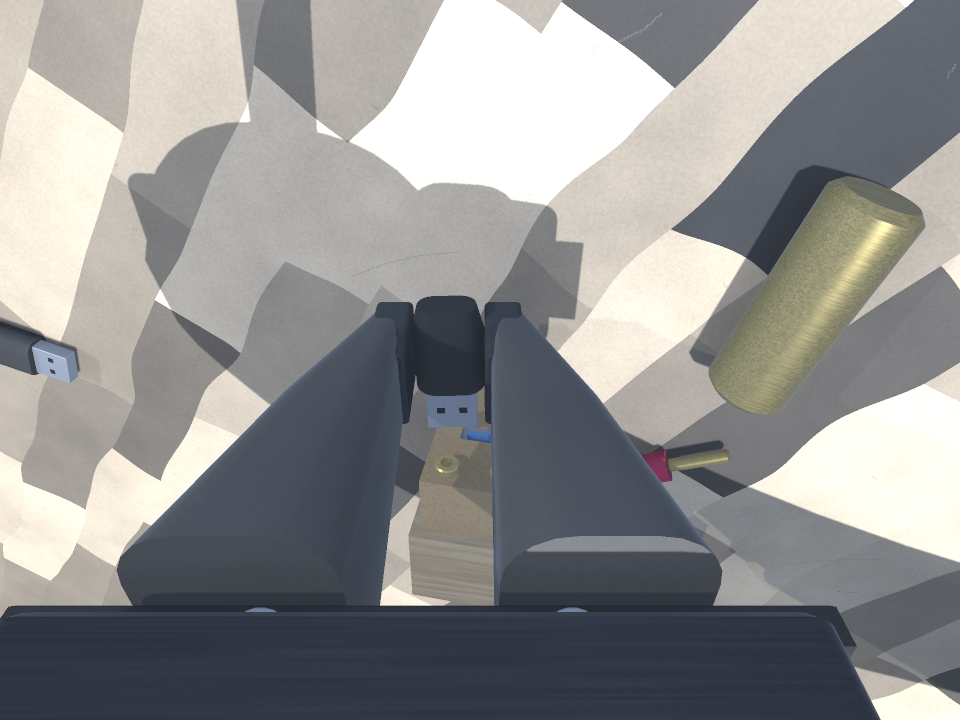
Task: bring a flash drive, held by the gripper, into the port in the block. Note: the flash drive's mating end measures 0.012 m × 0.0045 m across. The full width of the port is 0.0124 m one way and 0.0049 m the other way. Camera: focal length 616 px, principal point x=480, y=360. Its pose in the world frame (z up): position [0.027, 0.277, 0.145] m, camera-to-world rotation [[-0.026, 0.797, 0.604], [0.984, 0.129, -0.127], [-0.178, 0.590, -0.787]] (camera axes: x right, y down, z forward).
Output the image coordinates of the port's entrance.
x=485, y=435
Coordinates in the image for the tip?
x=453, y=421
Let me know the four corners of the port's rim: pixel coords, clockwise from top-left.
x=463, y=425, x=511, y=432, x=508, y=445, x=459, y=438
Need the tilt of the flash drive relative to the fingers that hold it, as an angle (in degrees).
87.7°
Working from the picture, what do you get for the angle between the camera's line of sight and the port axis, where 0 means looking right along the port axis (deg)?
45.9°
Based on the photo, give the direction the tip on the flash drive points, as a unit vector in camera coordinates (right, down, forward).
[0.02, 0.79, 0.61]
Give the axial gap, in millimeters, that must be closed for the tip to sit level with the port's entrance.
6 mm
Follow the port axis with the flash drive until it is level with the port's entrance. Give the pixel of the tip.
x=453, y=439
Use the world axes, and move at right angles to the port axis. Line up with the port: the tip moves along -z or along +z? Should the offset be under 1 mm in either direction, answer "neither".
-z
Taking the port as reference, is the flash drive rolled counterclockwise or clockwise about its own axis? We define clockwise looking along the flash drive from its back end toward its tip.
Counterclockwise
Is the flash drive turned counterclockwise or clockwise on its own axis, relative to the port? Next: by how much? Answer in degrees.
Counterclockwise, 10.3°
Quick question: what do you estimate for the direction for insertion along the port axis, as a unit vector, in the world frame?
[1.00, 0.00, 0.00]
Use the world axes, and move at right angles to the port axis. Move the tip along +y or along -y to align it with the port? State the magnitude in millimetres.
+y, 8 mm
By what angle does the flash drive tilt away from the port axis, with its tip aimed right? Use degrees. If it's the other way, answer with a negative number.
2.6
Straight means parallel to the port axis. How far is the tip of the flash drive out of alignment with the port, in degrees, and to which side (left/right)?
2.6 degrees, right
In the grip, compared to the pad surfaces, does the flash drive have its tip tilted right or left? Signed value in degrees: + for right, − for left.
1.1
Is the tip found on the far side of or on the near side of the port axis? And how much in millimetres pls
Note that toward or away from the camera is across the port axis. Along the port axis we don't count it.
Near side, 2 mm
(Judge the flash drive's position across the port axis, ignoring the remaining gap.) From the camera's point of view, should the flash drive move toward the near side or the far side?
Toward the far side.
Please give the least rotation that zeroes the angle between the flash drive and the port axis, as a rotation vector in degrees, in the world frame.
[0, -1, -2]
